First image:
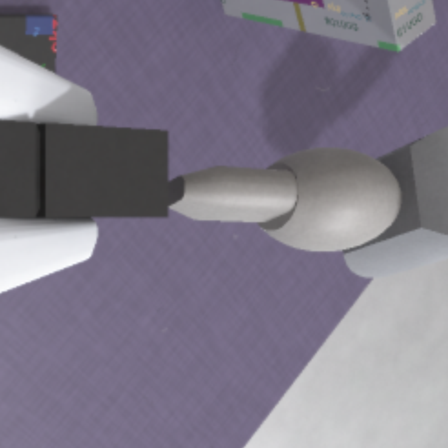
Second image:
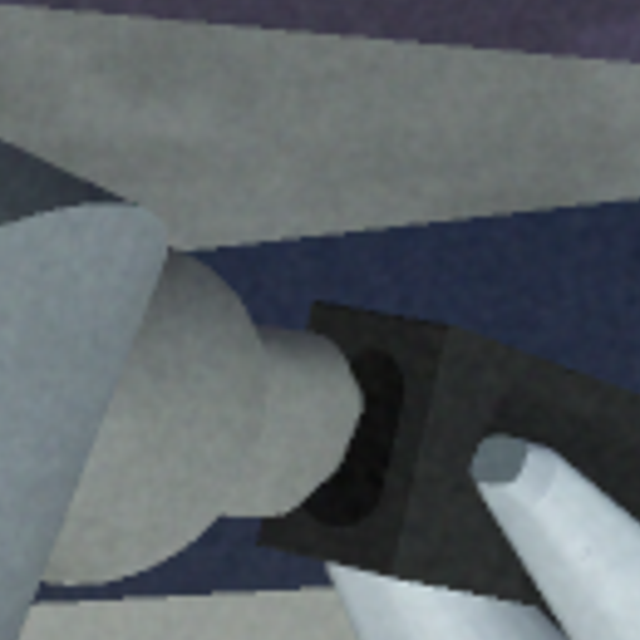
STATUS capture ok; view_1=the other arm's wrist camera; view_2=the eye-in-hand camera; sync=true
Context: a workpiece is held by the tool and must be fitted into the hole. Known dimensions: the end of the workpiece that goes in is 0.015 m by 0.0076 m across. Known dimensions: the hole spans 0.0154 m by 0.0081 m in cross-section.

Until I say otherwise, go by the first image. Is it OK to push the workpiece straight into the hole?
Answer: No. Swing the workpiece's tail end 6 deg away from the viewer, pivoting on its tip. Roll it 14 deg anticlockwise, as seen from its tail end. Move the workpiece 2.4 mm toward the top of the picture. Then slide it straight in.
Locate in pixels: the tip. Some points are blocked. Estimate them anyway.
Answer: x=173, y=191
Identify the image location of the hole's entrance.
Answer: x=134, y=176
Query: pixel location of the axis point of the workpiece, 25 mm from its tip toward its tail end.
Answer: x=293, y=198
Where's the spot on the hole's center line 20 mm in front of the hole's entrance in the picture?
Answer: x=230, y=179
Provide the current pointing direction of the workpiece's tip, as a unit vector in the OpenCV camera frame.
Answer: [-0.86, -0.04, -0.51]
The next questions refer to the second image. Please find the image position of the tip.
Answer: x=328, y=426
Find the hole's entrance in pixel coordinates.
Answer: x=351, y=436
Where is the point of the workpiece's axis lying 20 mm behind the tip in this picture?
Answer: x=196, y=418
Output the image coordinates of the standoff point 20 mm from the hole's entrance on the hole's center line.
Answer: x=223, y=400
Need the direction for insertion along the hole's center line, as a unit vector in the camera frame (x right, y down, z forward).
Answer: [0.54, 0.15, 0.83]
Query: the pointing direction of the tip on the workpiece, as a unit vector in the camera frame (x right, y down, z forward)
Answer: [0.53, 0.04, 0.85]
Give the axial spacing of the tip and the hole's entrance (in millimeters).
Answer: 7.9
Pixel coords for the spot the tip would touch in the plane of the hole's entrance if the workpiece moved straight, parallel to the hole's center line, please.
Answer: x=376, y=440
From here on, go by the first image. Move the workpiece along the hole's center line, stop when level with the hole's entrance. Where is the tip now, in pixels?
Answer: x=134, y=190
